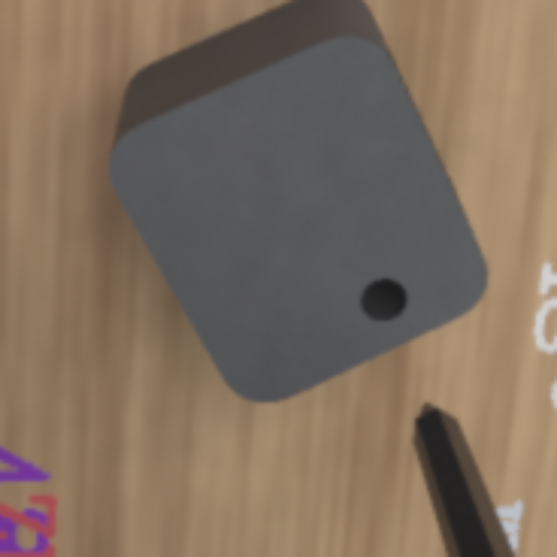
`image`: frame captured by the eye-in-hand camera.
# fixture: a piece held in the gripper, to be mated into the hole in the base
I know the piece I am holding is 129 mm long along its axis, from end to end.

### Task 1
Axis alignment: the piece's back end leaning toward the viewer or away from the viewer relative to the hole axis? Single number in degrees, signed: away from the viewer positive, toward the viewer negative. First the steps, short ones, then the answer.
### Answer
If it were straight, the piece would be seen about 31° from end-on
It's seen about 17° from end-on
Its back end leans 31 - 17 = 14° toward the viewer, so its leading end points away from the viewer
=> -14

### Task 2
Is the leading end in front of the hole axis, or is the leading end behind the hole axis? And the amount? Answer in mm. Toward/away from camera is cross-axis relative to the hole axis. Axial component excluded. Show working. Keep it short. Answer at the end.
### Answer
Leading end at (425, 404), hole at (384, 300)
Gap along the axis ≈ 25.5 mm
Pushed straight in, it lands at (406, 330)
Its miss has a component of 35.0 px away from the viewer
Scale that way ≈ 5.27 px/mm
Offset = 35.0 / 5.27 = 6.6 mm
=> Behind, 6.6 mm

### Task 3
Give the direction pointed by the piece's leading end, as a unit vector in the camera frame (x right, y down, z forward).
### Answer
[-0.20, -0.07, 0.98]

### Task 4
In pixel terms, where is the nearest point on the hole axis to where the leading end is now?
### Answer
(401, 371)
